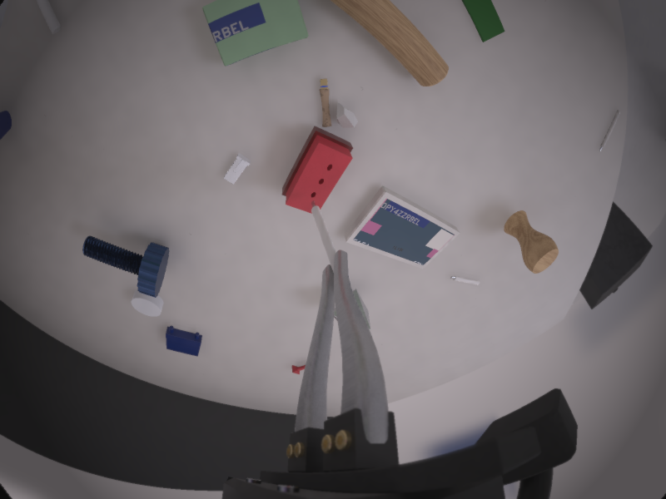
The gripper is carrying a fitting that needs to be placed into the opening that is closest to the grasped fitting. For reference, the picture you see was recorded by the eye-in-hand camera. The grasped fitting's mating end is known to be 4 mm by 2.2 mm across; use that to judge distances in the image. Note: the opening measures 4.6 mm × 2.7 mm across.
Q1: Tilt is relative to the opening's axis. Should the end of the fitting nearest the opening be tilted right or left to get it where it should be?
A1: right
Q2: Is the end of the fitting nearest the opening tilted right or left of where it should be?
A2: left
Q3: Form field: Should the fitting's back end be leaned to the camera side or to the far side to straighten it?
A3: The back end should be leaned 10° to the camera side.
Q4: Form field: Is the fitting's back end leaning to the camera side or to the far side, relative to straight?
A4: The back end leans 10° to the far side.
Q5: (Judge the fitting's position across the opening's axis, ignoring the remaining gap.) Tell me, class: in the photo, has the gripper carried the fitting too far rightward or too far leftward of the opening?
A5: It has carried it too far leftward.
